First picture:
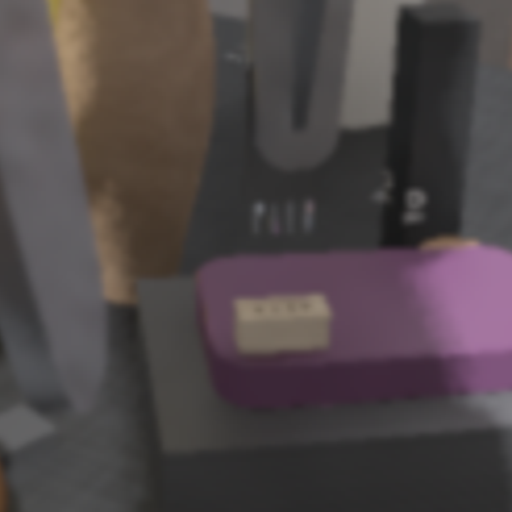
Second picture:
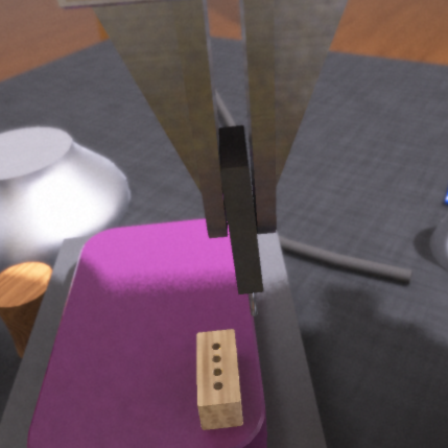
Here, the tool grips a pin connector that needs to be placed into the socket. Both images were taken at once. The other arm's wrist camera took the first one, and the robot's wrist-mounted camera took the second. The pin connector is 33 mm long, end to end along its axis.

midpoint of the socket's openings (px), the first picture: (282, 307)
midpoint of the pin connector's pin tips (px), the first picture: (281, 231)
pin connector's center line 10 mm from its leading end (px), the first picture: (282, 184)
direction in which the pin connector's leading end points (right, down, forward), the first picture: [-0.07, 0.93, 0.37]
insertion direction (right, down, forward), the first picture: [-0.08, 0.91, 0.40]
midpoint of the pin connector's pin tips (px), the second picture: (252, 293)
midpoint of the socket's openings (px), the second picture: (217, 364)
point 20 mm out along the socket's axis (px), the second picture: (208, 297)
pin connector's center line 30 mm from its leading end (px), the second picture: (234, 160)
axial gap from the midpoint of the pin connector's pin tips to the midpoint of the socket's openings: 22 mm
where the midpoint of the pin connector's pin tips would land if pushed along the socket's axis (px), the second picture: (258, 369)
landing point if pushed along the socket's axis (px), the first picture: (277, 328)
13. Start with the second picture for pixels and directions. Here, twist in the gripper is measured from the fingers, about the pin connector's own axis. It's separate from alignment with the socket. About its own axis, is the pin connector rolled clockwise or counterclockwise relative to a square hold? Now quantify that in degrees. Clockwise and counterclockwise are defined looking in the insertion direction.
0 degrees
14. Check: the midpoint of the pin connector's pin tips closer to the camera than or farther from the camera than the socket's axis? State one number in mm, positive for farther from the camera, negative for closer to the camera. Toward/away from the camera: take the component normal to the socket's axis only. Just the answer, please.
-3
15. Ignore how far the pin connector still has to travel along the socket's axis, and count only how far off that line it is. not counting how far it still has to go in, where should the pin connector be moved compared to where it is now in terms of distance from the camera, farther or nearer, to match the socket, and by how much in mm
farther, 3 mm
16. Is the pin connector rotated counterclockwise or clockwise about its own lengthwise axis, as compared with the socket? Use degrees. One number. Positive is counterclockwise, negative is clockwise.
-2
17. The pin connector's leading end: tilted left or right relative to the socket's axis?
right
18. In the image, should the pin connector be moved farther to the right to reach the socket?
No
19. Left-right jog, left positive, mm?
9 mm
